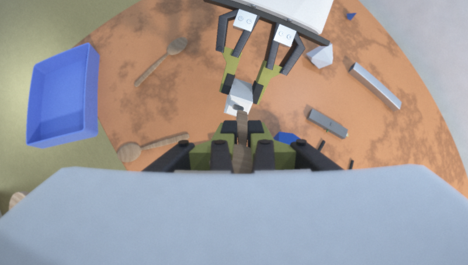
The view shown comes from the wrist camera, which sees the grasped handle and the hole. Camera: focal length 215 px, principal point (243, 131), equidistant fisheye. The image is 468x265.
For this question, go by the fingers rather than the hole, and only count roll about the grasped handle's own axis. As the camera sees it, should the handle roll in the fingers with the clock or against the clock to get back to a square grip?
against the clock

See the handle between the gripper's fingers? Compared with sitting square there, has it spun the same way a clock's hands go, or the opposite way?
It has spun the same way as a clock's hands, by 16°.

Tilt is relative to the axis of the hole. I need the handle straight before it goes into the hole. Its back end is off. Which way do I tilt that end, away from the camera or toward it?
Away from the camera.

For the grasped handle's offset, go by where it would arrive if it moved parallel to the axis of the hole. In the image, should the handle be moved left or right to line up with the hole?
Left

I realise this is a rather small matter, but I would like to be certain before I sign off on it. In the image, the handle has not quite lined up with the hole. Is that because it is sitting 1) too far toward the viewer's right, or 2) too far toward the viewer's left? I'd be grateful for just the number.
1

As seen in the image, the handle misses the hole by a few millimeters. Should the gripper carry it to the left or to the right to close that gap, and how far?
To the left, 3.8 mm
